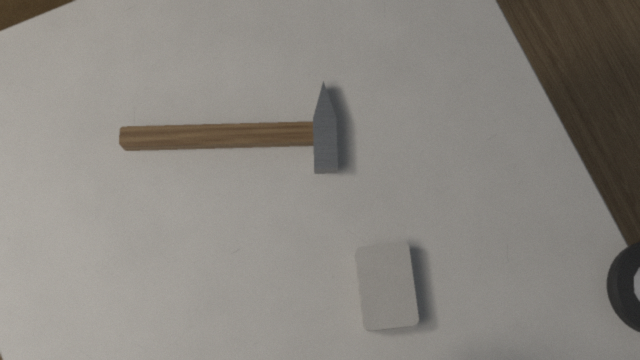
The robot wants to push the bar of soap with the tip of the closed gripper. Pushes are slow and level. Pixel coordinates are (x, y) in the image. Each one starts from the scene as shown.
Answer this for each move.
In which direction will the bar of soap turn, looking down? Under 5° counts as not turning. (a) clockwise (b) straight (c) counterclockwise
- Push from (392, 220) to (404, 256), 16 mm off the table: a
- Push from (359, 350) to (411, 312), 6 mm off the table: c
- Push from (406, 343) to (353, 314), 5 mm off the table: a
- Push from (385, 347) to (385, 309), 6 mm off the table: b
